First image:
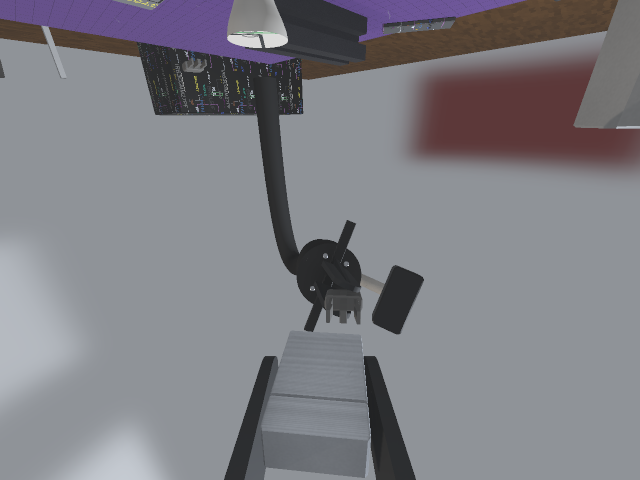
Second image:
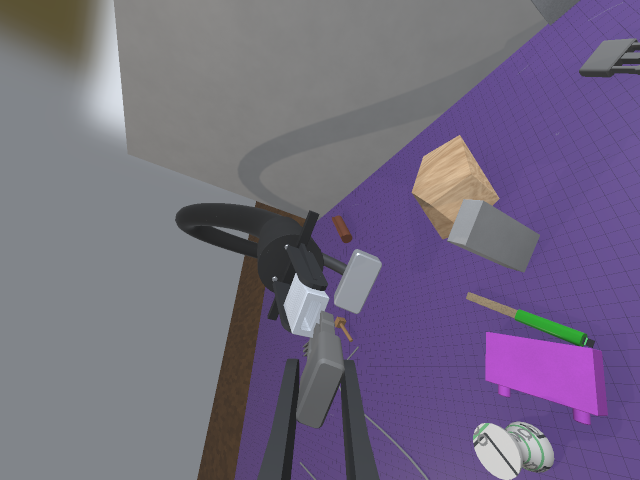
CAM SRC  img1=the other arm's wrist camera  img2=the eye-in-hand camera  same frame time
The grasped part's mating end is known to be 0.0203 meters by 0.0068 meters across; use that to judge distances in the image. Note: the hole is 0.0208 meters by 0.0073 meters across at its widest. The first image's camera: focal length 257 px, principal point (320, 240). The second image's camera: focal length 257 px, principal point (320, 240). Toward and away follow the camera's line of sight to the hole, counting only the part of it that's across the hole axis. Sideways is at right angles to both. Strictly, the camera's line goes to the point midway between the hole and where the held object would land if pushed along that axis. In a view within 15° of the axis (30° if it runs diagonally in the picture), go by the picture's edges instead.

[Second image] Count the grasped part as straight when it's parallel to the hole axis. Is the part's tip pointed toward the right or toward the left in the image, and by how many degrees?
Toward the right, 12°
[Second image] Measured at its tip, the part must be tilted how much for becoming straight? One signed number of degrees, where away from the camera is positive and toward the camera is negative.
-13°
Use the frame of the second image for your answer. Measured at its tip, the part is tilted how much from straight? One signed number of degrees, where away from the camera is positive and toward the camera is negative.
+13°
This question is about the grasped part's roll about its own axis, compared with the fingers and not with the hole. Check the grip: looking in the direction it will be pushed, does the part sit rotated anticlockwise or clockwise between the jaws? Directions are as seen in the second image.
It sits rotated clockwise between the jaws.
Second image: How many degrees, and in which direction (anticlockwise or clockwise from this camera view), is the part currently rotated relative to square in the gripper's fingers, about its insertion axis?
20°, clockwise
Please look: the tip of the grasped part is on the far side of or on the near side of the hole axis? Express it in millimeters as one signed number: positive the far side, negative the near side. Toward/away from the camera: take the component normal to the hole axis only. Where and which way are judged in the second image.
-9
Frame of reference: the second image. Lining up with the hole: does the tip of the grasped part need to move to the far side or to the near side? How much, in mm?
Far side, 9 mm
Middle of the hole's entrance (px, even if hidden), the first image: (325, 348)
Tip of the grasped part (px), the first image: (343, 317)
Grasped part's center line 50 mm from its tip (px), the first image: (343, 296)
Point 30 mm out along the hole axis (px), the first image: (329, 308)
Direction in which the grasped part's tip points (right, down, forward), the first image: [-0.09, 0.00, -1.00]
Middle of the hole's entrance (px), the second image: (310, 315)
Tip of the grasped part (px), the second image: (321, 328)
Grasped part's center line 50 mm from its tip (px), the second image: (320, 394)
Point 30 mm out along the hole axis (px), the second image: (324, 343)
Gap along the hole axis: 30 mm
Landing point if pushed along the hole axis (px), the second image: (308, 303)
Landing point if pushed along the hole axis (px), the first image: (342, 358)
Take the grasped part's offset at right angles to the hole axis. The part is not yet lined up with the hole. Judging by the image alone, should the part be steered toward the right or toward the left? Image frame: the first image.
Toward the left
